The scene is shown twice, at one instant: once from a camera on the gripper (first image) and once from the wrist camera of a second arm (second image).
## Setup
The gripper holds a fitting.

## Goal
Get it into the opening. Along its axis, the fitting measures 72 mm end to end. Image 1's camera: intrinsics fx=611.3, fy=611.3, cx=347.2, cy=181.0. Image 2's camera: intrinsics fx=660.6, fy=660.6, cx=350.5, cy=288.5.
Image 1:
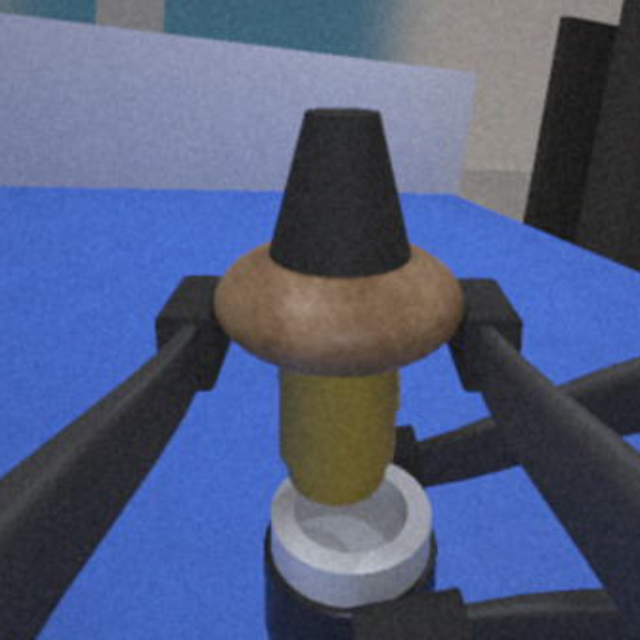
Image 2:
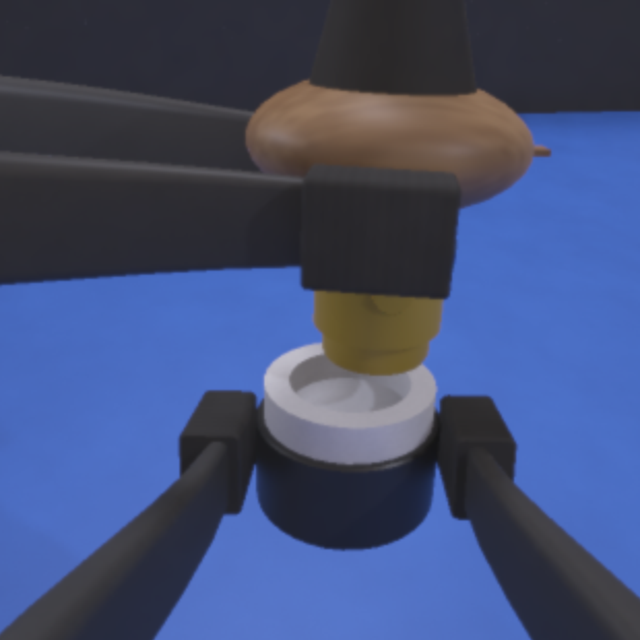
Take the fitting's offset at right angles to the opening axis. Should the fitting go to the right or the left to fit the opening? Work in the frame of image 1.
It should go to the right.
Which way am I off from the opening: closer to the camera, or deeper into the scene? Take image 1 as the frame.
Deeper into the scene.
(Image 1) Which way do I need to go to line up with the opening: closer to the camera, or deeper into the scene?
Closer to the camera.
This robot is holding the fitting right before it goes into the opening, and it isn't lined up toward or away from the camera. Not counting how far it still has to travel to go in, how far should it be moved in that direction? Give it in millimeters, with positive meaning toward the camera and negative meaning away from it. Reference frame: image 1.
+4.0 mm
